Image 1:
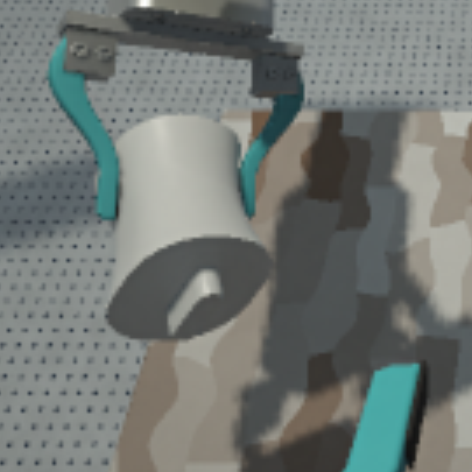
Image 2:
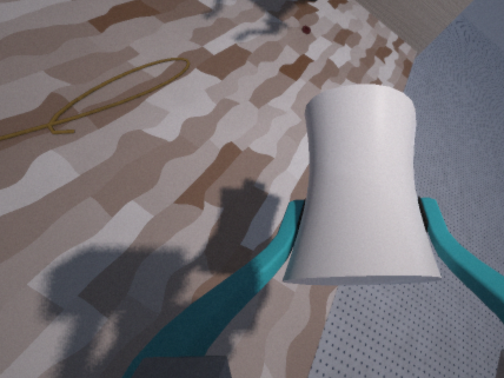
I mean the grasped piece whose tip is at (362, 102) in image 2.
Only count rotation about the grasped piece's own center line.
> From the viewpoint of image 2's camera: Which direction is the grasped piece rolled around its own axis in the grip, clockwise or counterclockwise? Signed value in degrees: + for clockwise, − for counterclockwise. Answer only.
-10.9
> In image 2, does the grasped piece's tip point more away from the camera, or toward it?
Away
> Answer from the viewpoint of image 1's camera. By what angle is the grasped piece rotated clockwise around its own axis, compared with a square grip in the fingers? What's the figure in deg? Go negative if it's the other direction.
10.9
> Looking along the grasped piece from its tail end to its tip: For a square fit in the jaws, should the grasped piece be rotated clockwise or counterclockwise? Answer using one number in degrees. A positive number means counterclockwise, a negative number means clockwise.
-10.9
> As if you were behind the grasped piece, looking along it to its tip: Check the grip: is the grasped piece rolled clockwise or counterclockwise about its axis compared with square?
Counterclockwise
